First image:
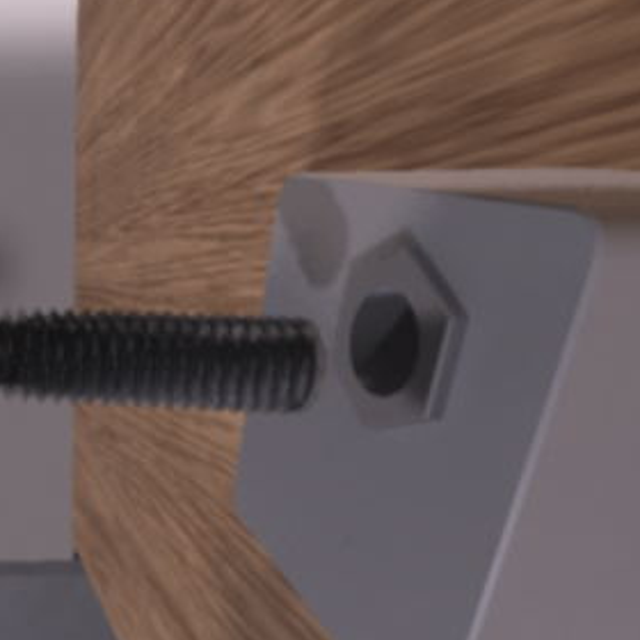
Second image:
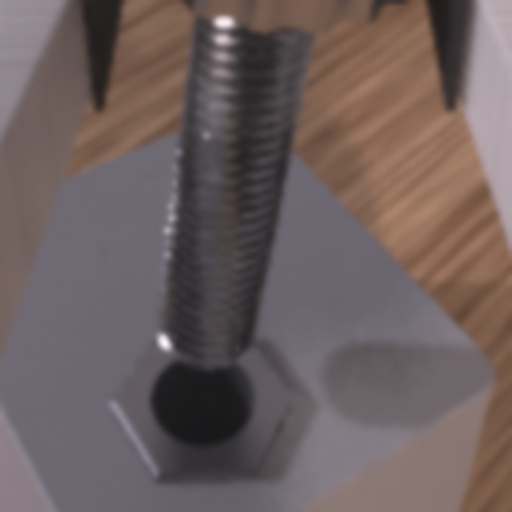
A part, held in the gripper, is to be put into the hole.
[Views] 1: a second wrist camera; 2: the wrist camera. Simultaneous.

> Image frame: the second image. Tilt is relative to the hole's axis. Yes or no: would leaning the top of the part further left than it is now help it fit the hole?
yes
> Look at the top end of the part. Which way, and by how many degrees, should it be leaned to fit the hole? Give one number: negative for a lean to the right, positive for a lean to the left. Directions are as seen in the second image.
+4.3°
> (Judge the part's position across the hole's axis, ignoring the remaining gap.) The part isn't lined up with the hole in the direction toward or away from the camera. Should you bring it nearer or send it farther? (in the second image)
Nearer
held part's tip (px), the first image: (302, 366)
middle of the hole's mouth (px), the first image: (381, 343)
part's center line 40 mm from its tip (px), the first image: (49, 356)
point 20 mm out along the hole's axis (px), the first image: (250, 345)
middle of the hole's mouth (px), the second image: (203, 397)
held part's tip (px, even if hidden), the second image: (206, 328)
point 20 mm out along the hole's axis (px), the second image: (206, 315)
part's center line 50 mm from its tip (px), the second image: (244, 87)
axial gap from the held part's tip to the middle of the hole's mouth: 9.8 mm
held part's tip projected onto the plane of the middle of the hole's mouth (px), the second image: (204, 367)
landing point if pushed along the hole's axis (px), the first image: (363, 364)
